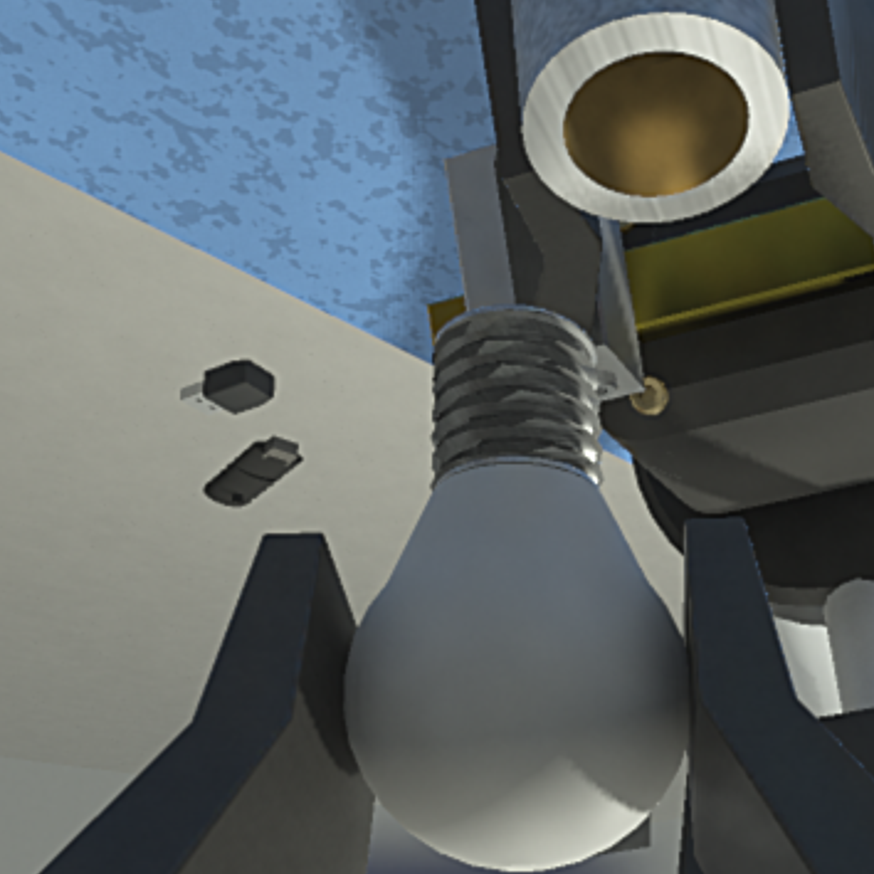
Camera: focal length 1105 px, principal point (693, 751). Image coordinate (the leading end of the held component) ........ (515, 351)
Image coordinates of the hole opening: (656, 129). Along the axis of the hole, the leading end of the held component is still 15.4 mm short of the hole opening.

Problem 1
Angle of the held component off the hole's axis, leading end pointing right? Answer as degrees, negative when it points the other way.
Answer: 3
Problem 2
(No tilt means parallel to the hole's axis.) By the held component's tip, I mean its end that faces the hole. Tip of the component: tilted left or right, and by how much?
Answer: Right by 3°
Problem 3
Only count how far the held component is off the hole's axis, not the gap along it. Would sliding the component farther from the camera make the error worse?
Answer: Yes
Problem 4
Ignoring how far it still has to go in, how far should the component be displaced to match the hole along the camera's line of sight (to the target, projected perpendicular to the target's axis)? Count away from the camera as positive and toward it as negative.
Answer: -6.0 mm
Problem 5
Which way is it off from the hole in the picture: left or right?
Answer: Left
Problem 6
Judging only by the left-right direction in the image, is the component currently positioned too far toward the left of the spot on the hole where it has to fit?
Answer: Yes
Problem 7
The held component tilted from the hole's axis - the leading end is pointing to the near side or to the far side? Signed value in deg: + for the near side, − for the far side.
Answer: 0
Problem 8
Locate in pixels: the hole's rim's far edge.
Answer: (657, 196)
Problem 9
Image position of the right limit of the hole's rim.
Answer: (749, 123)
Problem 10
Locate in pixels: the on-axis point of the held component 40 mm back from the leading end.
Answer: (525, 822)
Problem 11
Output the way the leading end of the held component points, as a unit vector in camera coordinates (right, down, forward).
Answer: [-0.05, -0.97, 0.22]
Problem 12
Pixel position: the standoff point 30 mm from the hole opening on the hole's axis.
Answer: (695, 462)
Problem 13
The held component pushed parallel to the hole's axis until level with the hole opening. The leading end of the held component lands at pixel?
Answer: (503, 194)
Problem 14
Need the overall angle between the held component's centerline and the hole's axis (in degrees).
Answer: 3°
